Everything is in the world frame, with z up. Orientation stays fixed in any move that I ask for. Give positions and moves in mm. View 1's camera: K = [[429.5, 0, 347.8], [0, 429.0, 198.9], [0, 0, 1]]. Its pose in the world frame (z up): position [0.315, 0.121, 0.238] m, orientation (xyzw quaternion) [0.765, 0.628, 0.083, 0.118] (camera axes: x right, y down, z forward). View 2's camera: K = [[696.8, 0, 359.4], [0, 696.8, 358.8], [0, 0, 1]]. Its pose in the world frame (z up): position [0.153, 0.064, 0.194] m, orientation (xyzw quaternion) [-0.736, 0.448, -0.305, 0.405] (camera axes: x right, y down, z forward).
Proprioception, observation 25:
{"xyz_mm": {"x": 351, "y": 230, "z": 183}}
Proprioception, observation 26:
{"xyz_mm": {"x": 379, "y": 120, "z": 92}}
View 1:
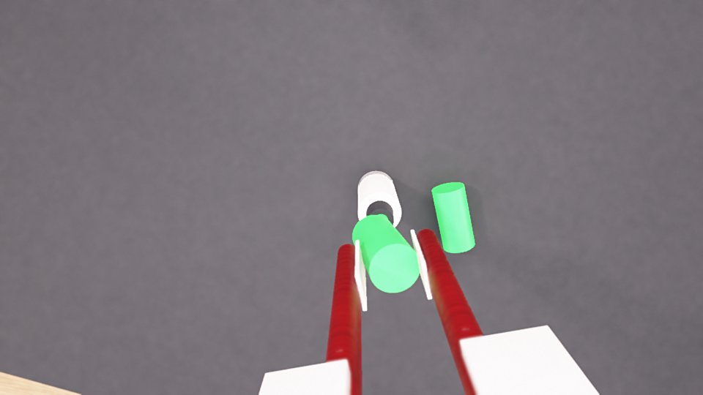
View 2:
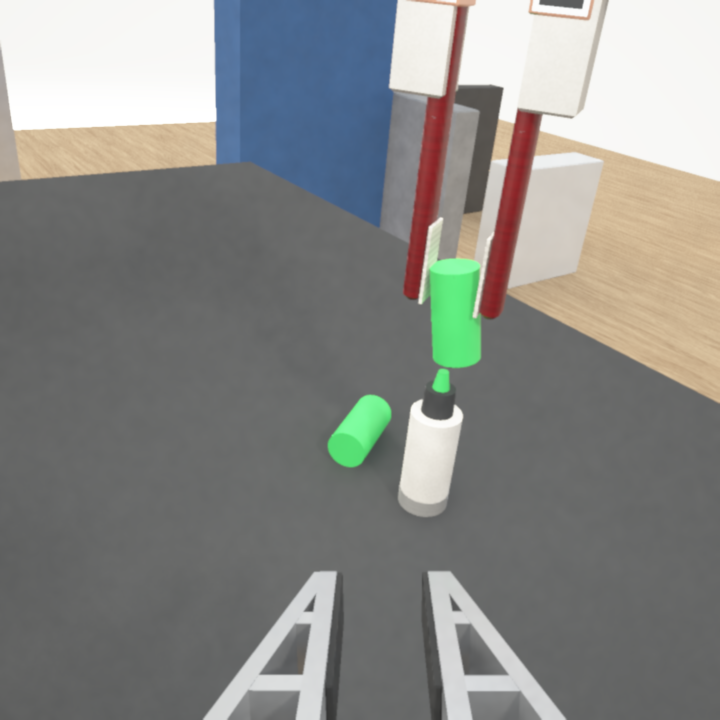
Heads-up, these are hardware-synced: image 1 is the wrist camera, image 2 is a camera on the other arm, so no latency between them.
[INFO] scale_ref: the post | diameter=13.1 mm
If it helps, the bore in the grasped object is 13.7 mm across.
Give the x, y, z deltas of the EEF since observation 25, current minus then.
{"x": 28, "y": -110, "z": -91}
